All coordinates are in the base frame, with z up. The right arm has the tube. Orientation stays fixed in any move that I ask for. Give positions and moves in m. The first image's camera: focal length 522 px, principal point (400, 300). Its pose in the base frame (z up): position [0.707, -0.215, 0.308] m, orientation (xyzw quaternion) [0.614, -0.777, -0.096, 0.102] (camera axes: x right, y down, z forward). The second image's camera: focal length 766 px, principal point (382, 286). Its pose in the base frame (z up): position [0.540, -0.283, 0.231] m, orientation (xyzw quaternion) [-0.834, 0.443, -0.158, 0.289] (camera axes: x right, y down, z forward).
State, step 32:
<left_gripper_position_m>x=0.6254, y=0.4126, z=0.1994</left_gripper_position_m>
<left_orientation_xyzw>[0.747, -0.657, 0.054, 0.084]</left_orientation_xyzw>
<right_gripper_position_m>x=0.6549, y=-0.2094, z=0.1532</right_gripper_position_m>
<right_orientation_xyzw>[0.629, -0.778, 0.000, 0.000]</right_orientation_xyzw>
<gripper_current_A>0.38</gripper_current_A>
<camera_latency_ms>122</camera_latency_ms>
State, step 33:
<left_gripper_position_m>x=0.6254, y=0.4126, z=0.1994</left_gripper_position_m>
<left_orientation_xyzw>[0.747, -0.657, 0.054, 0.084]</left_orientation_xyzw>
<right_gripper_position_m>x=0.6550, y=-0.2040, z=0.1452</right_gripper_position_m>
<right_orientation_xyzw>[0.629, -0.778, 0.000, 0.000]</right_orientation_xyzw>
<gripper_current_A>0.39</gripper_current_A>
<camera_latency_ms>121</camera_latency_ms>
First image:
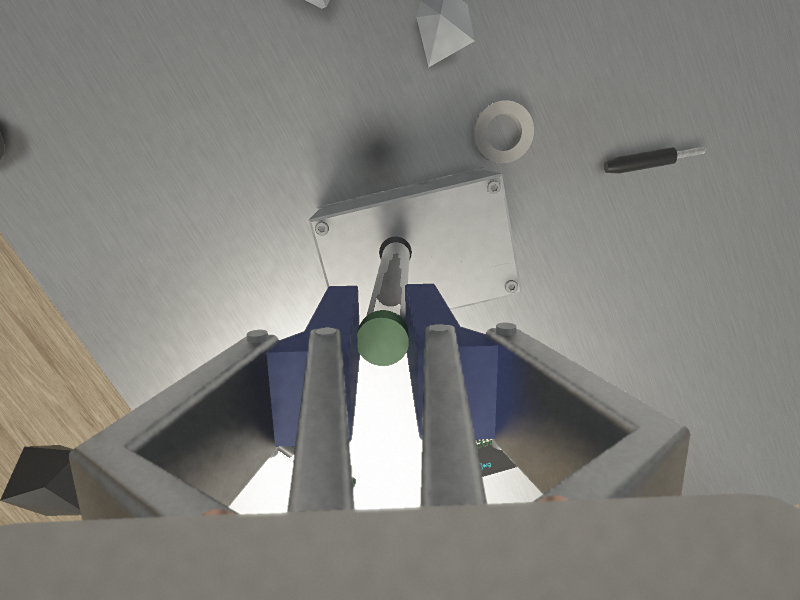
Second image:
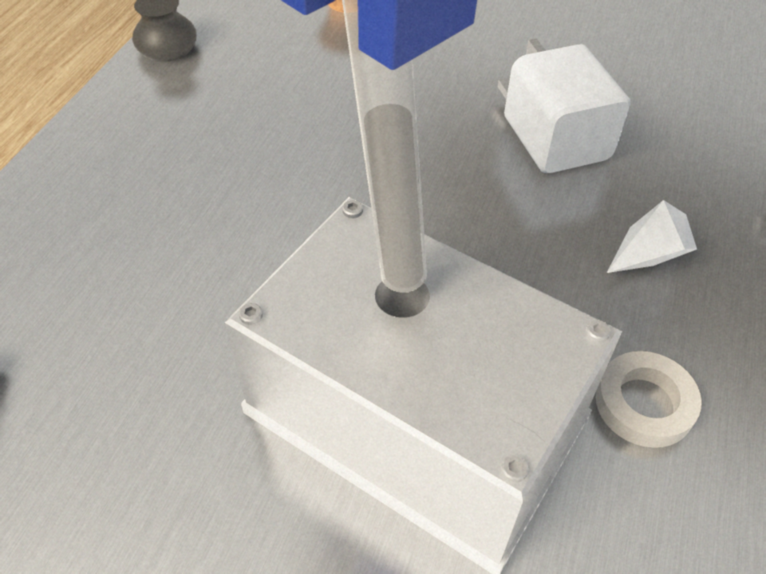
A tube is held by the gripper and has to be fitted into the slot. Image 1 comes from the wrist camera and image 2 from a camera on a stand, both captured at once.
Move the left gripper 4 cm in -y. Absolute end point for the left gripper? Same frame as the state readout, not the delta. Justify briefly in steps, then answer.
Now at x=0.6254, y=0.4126, z=0.1994
Move by x=0.0000, y=-0.0400, z=0.0000
x: 0.6254 + 0.0000 = 0.6254
y: 0.4126 - 0.0400 = 0.3726
z: 0.1994 + 0.0000 = 0.1994
Answer: x=0.6254, y=0.3726, z=0.1994

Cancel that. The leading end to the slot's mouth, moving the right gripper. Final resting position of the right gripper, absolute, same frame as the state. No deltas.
x=0.6546, y=-0.2038, z=0.1366

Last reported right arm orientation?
[0.629, -0.778, 0.000, 0.000]
